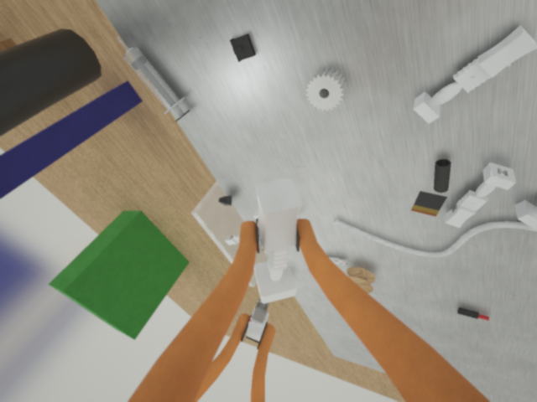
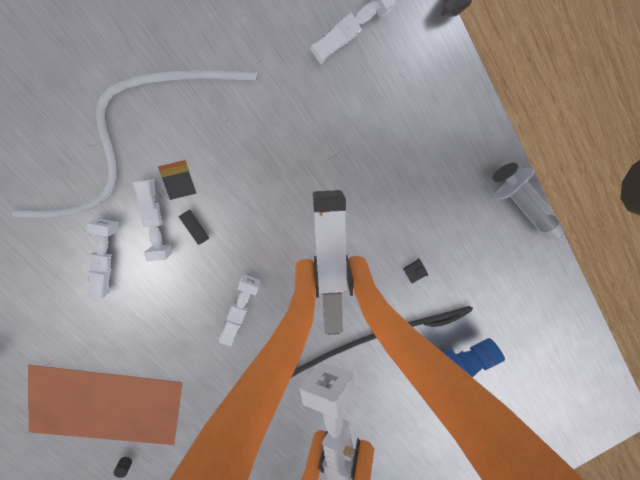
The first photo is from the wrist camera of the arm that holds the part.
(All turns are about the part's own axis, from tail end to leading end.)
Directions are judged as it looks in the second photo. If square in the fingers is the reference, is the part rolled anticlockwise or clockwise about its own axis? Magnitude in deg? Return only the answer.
clockwise, 12 degrees
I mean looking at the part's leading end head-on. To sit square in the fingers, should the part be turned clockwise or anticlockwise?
anticlockwise
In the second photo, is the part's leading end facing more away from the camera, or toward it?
toward
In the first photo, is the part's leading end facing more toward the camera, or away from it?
away
